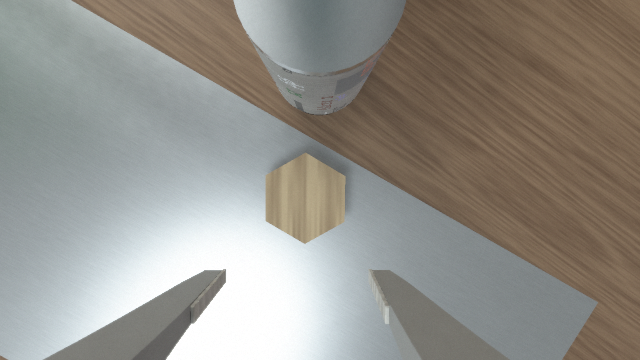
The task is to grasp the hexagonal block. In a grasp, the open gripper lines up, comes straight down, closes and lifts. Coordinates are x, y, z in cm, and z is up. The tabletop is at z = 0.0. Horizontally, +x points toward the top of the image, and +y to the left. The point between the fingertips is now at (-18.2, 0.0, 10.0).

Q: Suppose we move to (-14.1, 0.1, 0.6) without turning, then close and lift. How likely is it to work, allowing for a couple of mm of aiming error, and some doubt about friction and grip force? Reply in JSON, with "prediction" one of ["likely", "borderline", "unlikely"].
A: {"prediction": "borderline"}
